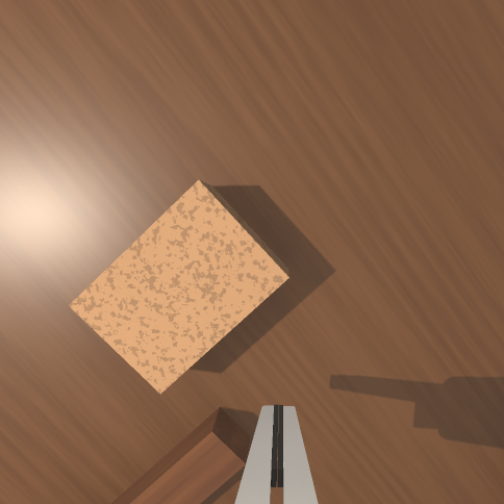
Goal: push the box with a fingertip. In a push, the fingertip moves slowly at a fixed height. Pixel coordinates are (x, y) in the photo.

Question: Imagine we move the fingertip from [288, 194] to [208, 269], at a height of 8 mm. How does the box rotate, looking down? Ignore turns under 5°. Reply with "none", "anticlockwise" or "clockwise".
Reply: none
